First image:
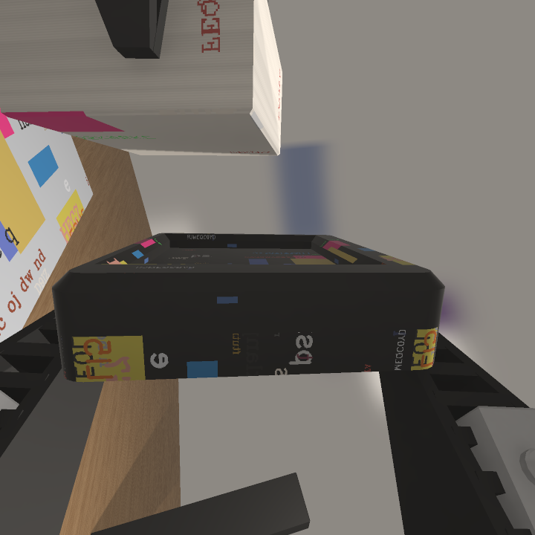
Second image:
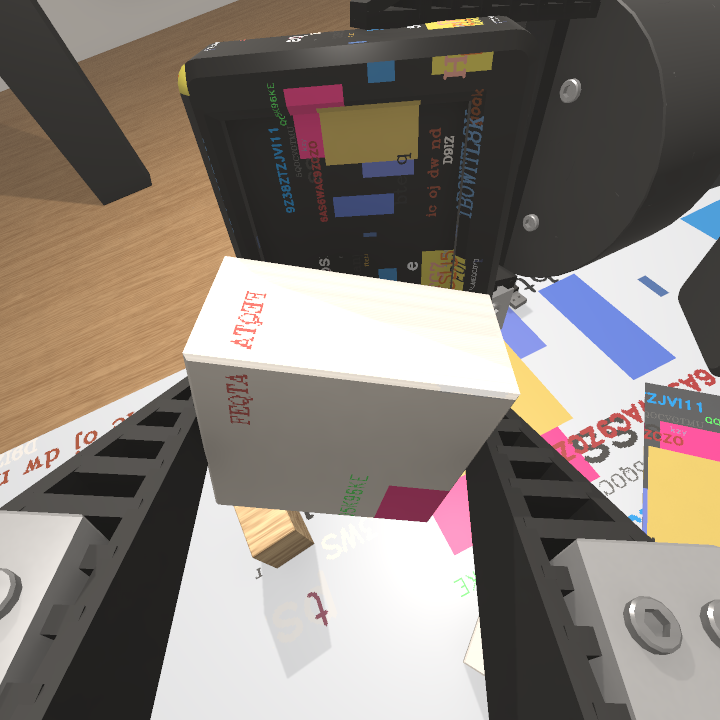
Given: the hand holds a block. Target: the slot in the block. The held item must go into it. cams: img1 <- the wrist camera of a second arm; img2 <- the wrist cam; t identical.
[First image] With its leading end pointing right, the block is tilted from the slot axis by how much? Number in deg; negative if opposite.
0.0
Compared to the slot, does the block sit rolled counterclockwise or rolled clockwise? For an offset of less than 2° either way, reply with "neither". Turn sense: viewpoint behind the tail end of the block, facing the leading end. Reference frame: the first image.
Clockwise
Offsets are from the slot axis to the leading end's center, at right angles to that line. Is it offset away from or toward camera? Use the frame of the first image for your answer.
Away
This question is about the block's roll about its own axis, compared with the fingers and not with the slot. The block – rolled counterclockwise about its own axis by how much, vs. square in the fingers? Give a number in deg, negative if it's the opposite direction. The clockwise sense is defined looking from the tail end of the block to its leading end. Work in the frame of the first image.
-5.3
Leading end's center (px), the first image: (177,141)
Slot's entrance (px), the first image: (244,244)
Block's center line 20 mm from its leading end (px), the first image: (173,47)
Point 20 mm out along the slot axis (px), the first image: (244,161)
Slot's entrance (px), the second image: (353,231)
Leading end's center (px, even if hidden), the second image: (344,362)
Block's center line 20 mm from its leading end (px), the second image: (338,445)
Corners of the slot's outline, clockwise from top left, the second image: (217,124), (473,104), (451,307), (274,315)
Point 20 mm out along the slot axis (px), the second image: (350,286)
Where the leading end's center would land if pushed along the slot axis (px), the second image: (348,290)
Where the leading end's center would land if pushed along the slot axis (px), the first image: (180,242)
